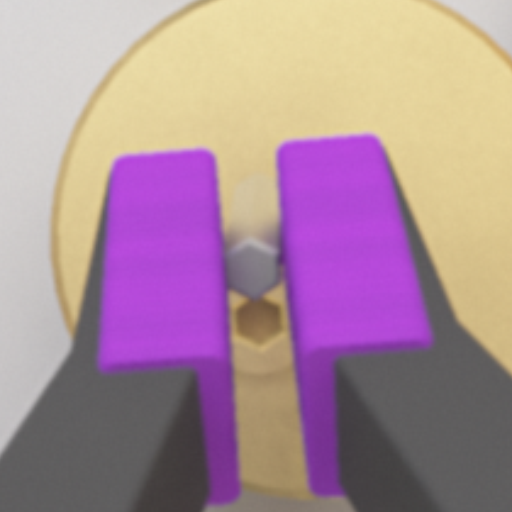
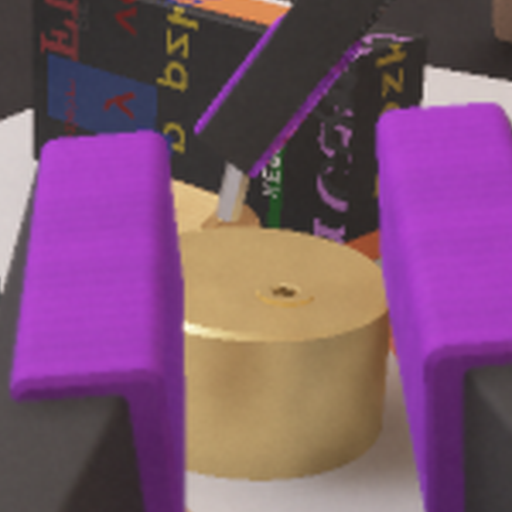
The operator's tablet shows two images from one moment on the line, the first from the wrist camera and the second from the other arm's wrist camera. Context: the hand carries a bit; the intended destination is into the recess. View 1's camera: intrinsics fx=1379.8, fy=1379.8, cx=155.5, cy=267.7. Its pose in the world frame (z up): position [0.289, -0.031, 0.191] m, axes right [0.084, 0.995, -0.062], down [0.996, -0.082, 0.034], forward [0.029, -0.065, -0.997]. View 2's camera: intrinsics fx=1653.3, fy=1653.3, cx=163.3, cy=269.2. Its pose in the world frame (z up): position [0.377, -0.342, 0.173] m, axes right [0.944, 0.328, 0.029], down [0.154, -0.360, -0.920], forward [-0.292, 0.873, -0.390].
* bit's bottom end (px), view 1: (259, 196)
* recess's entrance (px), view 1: (258, 320)
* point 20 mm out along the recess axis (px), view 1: (261, 335)
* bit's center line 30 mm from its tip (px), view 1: (252, 263)
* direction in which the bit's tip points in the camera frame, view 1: [0.09, -0.24, 0.97]
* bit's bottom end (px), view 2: (226, 217)
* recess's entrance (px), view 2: (285, 290)
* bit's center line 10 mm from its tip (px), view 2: (237, 175)
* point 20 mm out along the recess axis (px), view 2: (291, 201)
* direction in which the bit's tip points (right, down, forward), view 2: [-0.20, 0.85, 0.48]
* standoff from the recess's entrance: 1.40 cm
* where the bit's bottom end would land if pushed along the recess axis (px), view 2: (224, 278)
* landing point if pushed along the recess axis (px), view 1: (257, 198)
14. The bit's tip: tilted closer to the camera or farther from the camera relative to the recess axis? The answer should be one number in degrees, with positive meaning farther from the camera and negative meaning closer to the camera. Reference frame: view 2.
+6
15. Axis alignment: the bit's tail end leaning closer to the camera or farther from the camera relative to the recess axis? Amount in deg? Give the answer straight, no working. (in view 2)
closer, 6°
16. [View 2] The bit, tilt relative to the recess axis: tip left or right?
left
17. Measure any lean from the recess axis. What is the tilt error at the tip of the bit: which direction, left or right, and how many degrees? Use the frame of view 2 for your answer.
Left, 10°
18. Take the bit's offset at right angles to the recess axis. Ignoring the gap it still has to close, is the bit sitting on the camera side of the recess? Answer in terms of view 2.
No
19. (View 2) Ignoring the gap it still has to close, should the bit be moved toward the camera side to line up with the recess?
Yes
